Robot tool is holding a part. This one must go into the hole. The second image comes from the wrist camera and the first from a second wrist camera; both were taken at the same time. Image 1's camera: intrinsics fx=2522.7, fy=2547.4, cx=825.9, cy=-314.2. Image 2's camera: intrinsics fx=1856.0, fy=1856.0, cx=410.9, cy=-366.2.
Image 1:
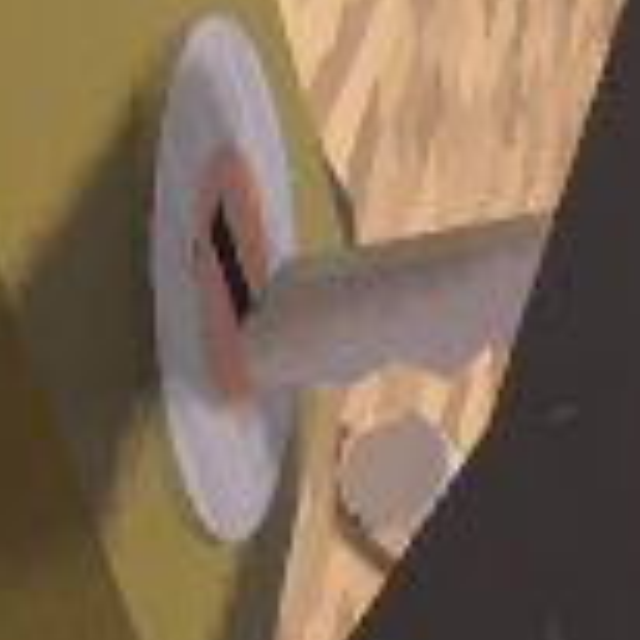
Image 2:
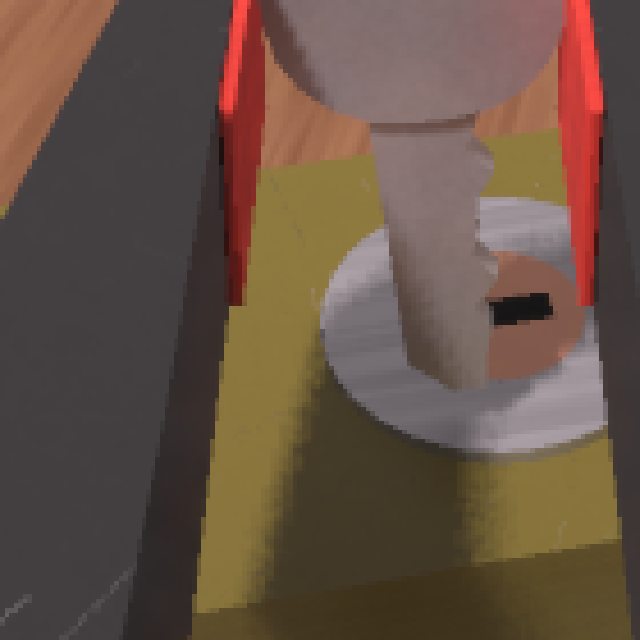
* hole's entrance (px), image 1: [232, 272]
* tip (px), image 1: [249, 351]
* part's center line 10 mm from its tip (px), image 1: [433, 317]
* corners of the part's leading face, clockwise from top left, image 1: [246, 317], [260, 357], [253, 386], [238, 345]
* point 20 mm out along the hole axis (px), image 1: [577, 242]
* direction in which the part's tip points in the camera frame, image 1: [-0.98, 0.19, 0.04]
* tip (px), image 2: [468, 377]
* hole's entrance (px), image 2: [495, 313]
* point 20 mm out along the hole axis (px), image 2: [492, 116]
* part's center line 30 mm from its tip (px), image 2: [421, 49]
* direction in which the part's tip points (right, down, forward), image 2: [0.12, 0.93, 0.36]
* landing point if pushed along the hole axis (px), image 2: [469, 413]
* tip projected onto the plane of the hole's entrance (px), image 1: [181, 357]
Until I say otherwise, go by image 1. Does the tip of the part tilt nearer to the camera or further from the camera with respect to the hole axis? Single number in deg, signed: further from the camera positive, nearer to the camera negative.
2
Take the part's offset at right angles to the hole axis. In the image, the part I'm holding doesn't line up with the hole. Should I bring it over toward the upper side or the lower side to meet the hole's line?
upper
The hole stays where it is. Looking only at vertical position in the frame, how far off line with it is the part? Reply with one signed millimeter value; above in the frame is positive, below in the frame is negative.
-4.3 mm
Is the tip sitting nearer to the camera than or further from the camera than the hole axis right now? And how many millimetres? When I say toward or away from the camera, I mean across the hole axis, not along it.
nearer, 10.2 mm
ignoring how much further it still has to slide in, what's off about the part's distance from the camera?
it's too close
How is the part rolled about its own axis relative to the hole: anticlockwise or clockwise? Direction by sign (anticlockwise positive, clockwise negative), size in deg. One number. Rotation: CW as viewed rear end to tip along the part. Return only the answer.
-10
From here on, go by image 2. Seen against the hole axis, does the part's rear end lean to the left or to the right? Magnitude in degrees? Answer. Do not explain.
left, 5°
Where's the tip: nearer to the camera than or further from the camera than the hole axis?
nearer
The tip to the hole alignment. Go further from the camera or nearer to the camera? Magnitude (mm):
further, 10.8 mm
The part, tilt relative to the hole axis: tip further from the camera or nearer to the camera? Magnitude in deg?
nearer, 1°
